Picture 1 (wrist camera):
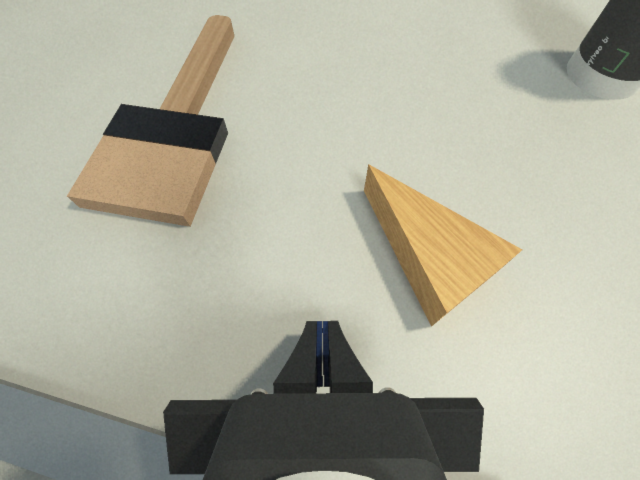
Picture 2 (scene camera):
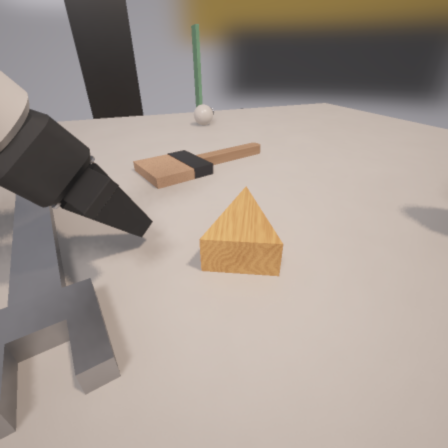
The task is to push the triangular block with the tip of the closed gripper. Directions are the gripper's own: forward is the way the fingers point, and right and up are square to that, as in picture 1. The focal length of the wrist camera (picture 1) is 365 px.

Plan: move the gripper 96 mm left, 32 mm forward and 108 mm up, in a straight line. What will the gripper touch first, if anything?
Nothing
